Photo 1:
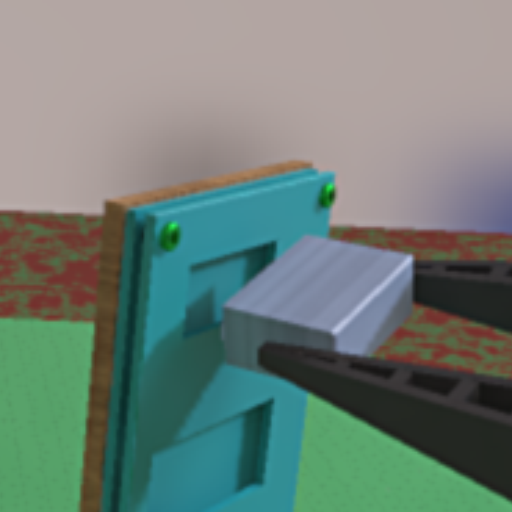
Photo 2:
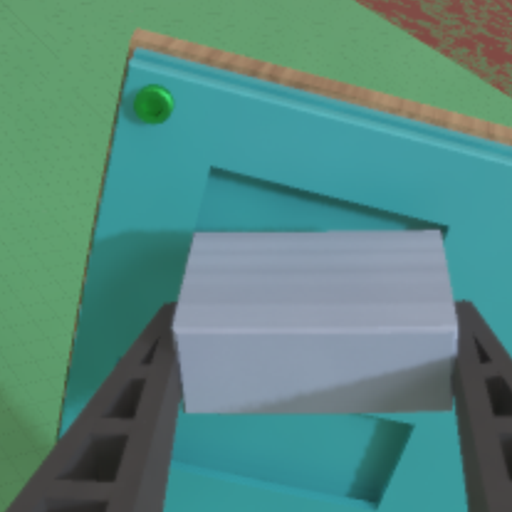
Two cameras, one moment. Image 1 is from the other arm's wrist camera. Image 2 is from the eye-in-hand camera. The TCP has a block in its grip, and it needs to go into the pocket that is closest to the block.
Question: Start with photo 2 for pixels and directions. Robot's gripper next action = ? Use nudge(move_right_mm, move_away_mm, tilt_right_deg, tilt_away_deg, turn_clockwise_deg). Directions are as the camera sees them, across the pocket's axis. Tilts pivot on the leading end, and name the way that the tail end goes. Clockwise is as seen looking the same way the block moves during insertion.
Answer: nudge(-0.2, -0.6, 0, 0, 17)

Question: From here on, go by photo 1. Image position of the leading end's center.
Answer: (264, 297)

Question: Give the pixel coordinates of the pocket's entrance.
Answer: (231, 288)

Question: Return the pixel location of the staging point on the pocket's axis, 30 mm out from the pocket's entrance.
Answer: (350, 315)

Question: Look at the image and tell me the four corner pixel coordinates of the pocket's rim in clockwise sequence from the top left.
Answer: (189, 265), (277, 239), (269, 308), (182, 340)

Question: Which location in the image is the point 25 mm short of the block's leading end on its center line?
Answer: (365, 320)

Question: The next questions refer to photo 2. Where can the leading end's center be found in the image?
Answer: (318, 271)

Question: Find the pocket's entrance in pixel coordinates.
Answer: (317, 241)

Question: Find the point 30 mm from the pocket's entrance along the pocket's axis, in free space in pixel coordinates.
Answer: (314, 347)

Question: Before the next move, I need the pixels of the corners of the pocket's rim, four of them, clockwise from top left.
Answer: (210, 165), (450, 226), (417, 310), (187, 255)

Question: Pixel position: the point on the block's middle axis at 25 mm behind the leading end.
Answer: (315, 365)

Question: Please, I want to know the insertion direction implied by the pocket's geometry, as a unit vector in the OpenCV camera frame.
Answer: [-0.01, -0.41, 0.91]

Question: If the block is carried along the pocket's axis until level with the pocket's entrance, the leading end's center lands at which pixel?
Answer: (318, 244)

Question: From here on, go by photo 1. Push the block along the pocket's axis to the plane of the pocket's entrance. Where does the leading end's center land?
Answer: (232, 289)
